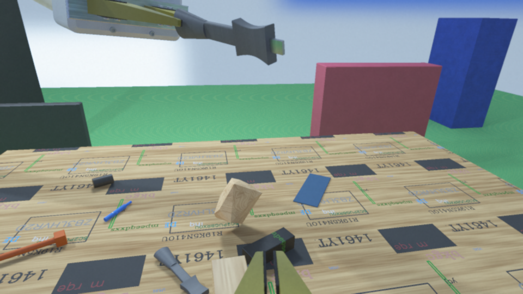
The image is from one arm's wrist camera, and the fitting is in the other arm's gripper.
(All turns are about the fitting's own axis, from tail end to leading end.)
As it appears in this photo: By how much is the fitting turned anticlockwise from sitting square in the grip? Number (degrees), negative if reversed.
20
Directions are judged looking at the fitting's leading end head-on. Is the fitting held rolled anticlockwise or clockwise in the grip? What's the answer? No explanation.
anticlockwise
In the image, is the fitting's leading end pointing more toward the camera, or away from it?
toward
